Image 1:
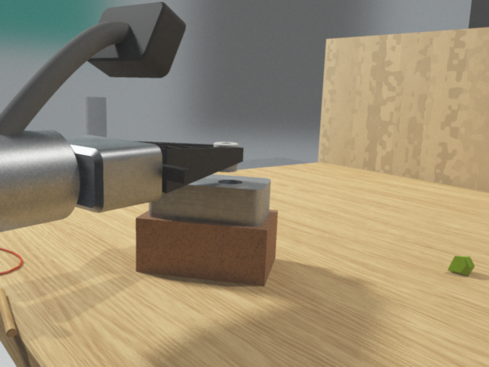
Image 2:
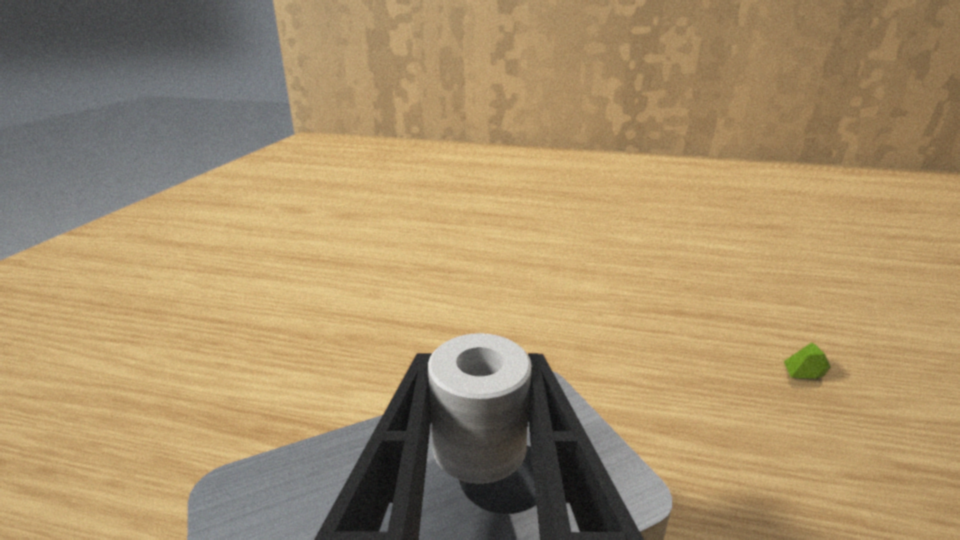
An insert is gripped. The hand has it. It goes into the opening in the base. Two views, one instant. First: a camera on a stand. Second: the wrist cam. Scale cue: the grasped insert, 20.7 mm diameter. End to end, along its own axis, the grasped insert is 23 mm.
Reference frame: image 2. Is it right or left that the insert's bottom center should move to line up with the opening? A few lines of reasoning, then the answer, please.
Bottom at [479, 444], opening at [504, 473]
Gap along the axis ≈ 9.1 mm
Pushed straight in, it lands at [479, 474]
Its miss has a component of 25.1 px left
Scale that way ≈ 4.38 px/mm
Offset = 25.1 / 4.38 = 5.7 mm
Answer: Right
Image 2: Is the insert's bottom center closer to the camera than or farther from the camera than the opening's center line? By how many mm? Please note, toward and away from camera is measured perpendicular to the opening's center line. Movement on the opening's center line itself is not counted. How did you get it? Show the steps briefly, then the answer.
Image 2: bottom at [479, 444], opening at [504, 473]
Image 1: bottom at [225, 170], opening at [230, 181]
Let g be the gap along the axis, d the offset away from image 2's camera, and s the offset to the right in image 2
s ≈ -5.7 mm
In image 2 it looks 5.7 mm out along the axis: 0.66 g + 0.75 d + 0.03 s = 5.7
In image 1 it looks 9.6 mm out along the axis: 0.98 g + 0.14 d - 0.12 s = 9.6
Solving: g = 9.1 mm, d = -0.2 mm
Answer: Closer, 0.2 mm
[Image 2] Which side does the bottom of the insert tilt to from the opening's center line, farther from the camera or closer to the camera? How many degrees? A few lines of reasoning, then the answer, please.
If it were straight, the insert would be seen about 44° from end-on
It's seen about 44° from end-on
Its rear end leans 44 - 44 = 0°
Answer: 0°
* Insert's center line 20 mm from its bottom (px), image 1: [226, 146]
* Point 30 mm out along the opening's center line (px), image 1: [231, 146]
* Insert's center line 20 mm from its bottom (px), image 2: [479, 372]
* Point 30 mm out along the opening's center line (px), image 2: [508, 369]
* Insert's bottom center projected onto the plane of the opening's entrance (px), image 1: [224, 180]
